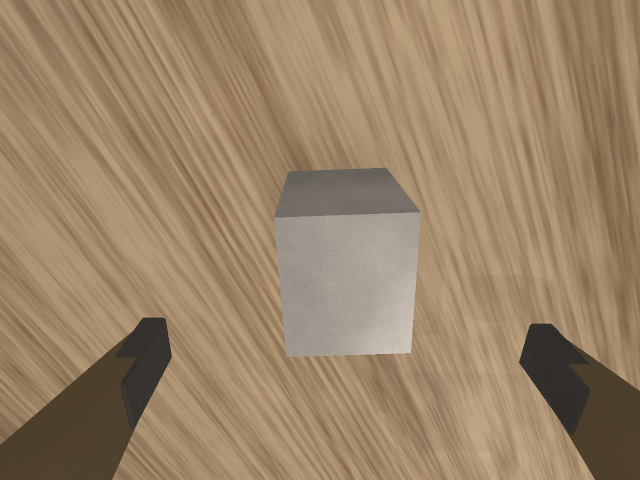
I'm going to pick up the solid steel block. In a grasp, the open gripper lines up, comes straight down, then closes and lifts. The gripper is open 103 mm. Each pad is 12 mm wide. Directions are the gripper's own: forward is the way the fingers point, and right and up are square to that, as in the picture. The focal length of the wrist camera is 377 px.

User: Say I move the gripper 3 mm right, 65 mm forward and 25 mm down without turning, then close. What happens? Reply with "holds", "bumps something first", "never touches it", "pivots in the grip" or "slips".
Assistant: pivots in the grip

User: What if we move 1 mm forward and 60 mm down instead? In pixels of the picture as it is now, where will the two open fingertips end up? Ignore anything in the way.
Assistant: [193, 476] and [482, 479]

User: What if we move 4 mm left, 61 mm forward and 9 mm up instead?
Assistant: [209, 230] and [449, 234]
